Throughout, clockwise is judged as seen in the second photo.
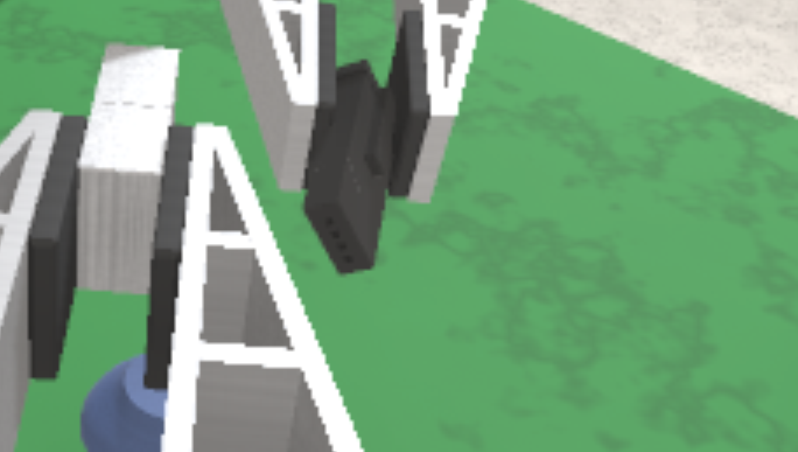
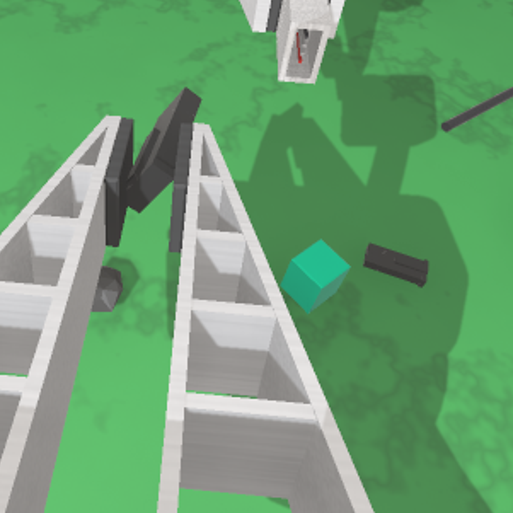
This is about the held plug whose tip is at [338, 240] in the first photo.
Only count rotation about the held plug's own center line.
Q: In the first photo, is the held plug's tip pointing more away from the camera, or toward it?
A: Toward

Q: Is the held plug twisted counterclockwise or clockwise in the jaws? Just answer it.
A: Clockwise
